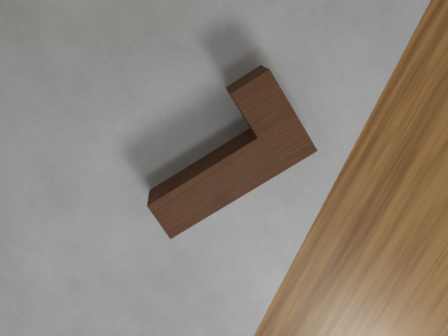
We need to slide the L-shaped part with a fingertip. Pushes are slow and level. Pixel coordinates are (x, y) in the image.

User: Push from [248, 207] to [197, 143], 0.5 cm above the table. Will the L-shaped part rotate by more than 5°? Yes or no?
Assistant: Yes
